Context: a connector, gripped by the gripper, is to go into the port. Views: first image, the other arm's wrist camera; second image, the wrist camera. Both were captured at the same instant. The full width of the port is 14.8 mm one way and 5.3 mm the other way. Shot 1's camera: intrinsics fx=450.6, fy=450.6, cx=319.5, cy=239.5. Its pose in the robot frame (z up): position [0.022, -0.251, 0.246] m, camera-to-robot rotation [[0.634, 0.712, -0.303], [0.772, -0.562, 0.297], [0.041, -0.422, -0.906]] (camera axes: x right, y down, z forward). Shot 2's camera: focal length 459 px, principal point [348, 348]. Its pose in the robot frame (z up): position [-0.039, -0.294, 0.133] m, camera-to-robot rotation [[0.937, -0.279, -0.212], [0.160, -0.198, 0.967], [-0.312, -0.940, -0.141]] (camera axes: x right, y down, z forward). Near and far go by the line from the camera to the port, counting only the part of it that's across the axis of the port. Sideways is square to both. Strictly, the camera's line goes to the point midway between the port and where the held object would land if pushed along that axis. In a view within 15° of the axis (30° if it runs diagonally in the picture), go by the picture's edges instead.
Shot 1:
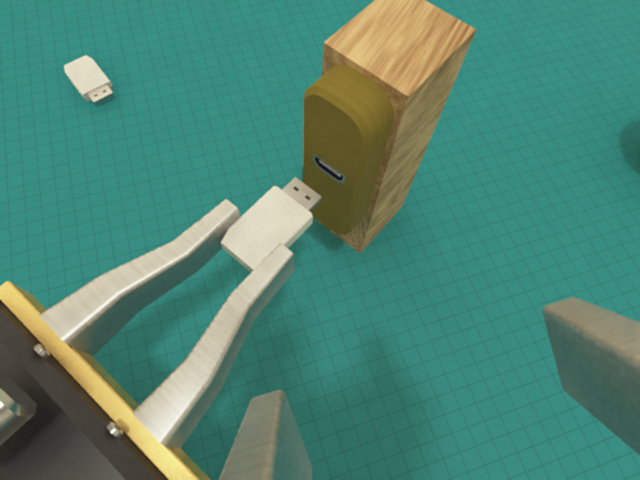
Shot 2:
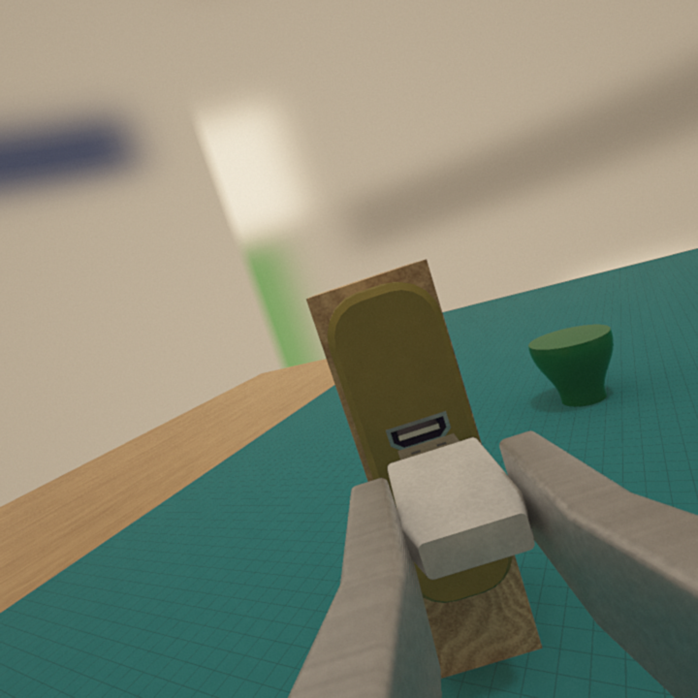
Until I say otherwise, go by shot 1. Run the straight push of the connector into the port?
Yes. It's lined up and straight, so guide it straight in.
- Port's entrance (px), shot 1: [328, 169]
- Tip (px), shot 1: [308, 189]
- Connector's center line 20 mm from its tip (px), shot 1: [275, 222]
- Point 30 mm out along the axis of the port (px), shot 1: [279, 217]
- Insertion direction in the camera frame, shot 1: [0.65, -0.68, 0.35]
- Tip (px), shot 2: [428, 450]
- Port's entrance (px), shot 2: [419, 433]
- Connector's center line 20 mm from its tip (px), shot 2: [446, 487]
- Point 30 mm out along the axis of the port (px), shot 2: [443, 481]
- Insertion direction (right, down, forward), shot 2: [-0.01, -0.14, 0.99]
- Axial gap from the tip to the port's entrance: 1.27 cm
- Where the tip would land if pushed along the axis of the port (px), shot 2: [419, 433]
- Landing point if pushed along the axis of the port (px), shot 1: [328, 169]
